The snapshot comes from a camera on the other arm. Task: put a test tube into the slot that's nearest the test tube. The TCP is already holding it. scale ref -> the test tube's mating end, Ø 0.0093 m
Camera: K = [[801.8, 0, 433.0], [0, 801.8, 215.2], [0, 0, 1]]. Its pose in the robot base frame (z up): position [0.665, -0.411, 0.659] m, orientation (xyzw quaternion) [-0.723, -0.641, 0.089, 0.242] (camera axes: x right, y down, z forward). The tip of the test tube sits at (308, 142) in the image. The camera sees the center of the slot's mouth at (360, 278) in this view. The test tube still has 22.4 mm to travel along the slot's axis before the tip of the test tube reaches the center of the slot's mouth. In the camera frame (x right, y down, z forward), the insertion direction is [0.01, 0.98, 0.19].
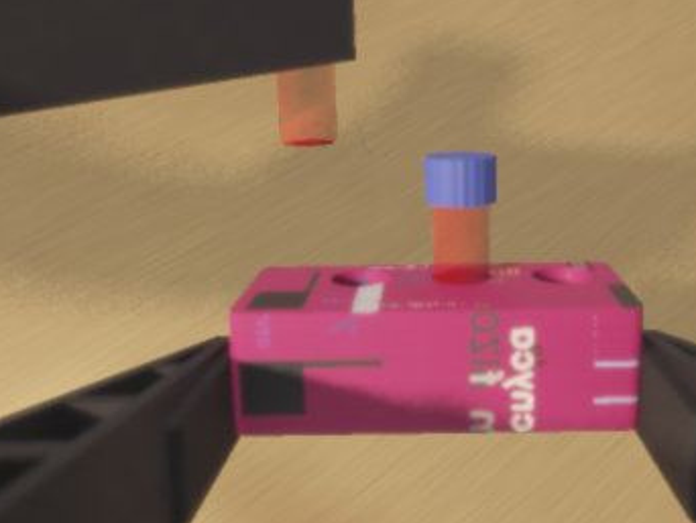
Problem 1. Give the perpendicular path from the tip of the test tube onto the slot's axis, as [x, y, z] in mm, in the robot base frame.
[2.7, 7.2, 3.5]
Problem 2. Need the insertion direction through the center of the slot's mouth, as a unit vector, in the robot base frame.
[0.78, 0.00, -0.62]
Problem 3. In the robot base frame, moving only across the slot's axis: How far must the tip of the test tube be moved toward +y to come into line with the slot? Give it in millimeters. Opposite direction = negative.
7.2
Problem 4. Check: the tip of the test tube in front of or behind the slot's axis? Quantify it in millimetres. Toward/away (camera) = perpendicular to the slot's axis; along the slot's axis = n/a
Behind, 3.5 mm
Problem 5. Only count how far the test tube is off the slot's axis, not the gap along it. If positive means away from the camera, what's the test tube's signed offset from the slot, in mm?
+3.5 mm
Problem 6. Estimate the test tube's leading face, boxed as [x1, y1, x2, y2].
[283, 139, 334, 146]
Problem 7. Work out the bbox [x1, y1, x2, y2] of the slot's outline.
[330, 270, 391, 286]
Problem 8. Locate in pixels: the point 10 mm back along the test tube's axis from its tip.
(306, 81)
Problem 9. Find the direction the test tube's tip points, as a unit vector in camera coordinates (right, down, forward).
[0.01, 0.98, 0.22]
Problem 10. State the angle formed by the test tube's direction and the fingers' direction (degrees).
90.0°
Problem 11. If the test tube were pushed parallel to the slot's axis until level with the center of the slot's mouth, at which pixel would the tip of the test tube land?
(314, 274)
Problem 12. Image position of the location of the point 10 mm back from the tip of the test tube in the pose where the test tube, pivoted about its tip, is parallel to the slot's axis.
(306, 81)
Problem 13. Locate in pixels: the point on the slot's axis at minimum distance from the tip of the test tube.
(356, 143)
